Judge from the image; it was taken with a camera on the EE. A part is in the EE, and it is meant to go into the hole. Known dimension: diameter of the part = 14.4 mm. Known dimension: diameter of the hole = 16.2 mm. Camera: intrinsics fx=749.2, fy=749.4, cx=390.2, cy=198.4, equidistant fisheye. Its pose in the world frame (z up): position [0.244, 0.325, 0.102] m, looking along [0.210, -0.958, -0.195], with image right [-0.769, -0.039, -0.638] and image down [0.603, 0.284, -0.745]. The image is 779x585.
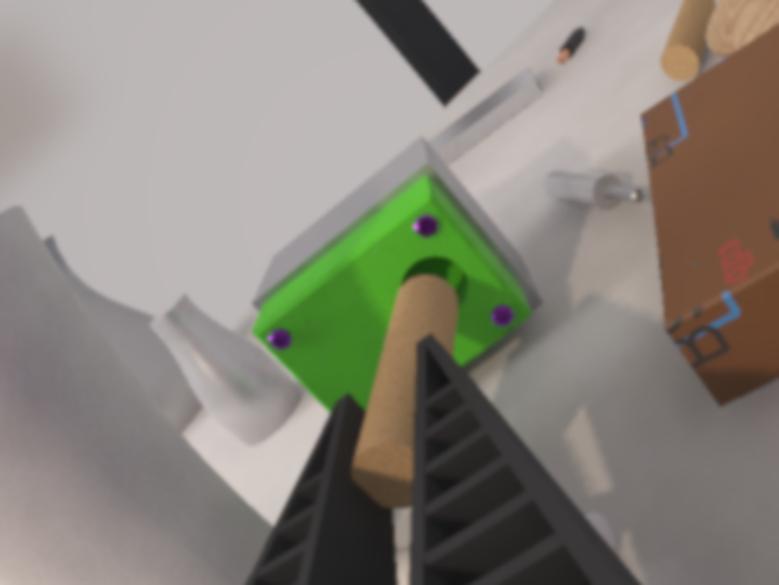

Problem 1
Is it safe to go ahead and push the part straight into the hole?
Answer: Not yet. Swing the part's tail end 8° right and 5° towards the camera, pivoting on its tip. Shift the part 2 mm right and 1 mm towards the camera. Then push it straight in.

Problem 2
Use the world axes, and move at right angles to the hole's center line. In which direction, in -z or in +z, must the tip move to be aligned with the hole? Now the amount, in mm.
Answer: 0 mm

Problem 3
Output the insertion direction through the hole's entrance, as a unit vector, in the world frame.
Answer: [0.05, -1.00, 0.00]

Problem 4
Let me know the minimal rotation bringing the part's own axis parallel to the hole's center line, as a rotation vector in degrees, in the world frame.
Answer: [0, 0, 9]

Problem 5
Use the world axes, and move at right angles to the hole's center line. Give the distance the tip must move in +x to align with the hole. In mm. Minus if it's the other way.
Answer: -3
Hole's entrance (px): (434, 287)
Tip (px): (427, 303)
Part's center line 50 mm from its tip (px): (402, 438)
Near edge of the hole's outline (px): (430, 256)
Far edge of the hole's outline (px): (438, 318)
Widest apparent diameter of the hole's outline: 68 px
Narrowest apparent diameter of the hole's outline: 62 px
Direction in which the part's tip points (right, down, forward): [0.13, -0.35, 0.93]
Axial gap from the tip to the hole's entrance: 6 mm
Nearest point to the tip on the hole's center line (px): (436, 296)
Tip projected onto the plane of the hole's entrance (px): (426, 293)
